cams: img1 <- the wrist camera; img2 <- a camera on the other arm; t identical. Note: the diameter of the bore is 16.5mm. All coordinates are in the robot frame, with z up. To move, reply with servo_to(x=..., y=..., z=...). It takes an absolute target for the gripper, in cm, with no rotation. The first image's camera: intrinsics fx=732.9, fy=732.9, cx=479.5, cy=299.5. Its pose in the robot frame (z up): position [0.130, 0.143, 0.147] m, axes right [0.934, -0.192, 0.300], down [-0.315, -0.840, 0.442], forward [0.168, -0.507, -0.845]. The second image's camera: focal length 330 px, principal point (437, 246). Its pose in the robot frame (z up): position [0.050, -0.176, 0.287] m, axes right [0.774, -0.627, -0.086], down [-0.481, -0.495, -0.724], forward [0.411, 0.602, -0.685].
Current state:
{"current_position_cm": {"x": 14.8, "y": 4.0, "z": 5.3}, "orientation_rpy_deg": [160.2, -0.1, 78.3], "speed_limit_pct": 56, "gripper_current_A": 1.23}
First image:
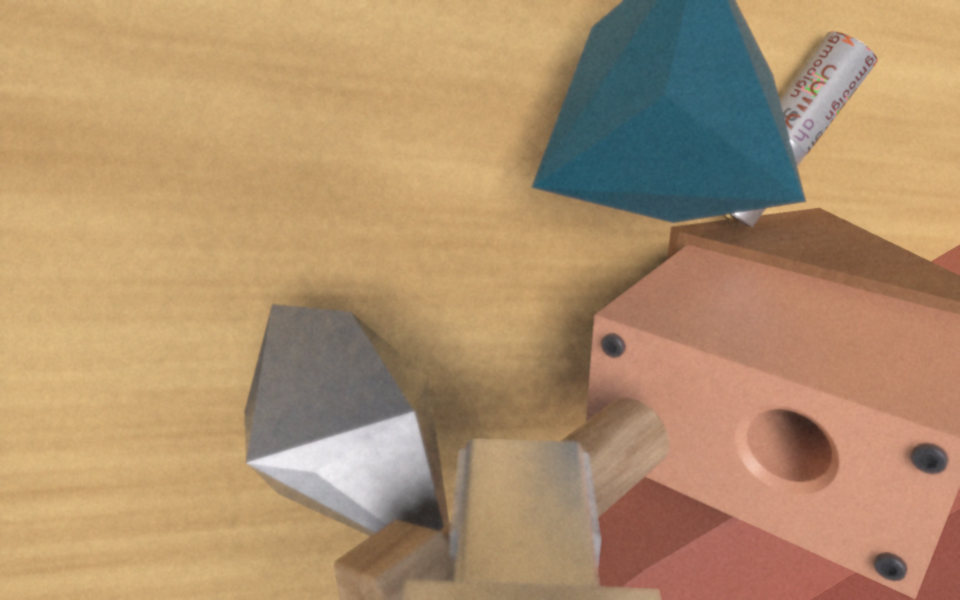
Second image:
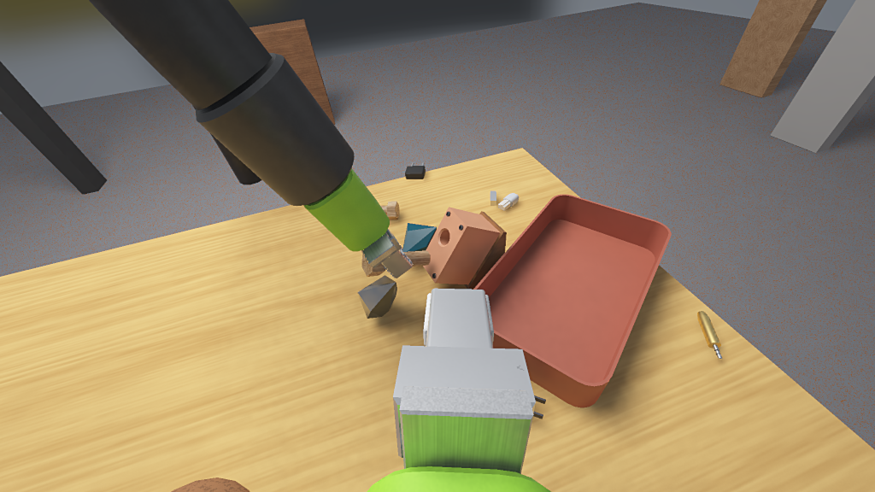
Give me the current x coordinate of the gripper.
14.8 cm
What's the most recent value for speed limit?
56%
